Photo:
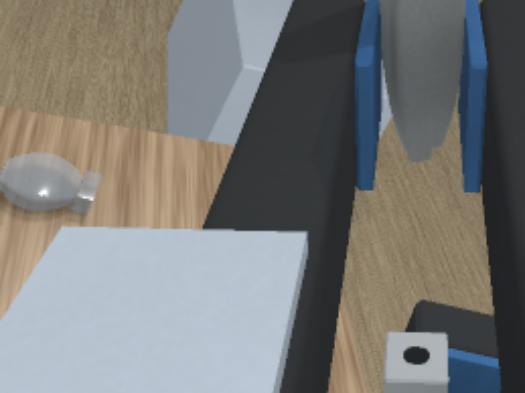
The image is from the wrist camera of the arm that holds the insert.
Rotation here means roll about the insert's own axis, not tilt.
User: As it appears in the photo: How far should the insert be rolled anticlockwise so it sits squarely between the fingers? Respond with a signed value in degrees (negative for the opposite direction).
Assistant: -21
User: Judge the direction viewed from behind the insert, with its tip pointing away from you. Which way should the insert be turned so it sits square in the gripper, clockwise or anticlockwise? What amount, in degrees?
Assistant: clockwise, 21 degrees
